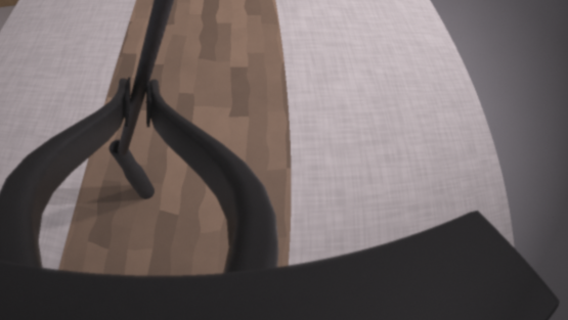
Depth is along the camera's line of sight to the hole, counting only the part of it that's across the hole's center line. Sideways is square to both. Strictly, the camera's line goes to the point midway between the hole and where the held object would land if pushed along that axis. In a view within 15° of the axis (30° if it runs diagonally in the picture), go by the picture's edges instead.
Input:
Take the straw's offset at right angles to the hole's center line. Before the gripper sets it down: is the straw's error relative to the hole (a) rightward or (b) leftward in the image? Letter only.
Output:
a

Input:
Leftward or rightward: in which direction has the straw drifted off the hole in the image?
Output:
Rightward

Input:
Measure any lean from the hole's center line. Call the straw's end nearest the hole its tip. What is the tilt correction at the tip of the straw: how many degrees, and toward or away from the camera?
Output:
13° toward the camera

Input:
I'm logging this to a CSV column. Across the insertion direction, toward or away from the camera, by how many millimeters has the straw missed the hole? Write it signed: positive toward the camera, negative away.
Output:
5.2

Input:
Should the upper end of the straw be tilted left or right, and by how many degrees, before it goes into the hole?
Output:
Left, 17 degrees

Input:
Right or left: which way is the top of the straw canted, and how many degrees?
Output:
Right, 17 degrees

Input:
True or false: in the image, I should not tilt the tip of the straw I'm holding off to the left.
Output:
True
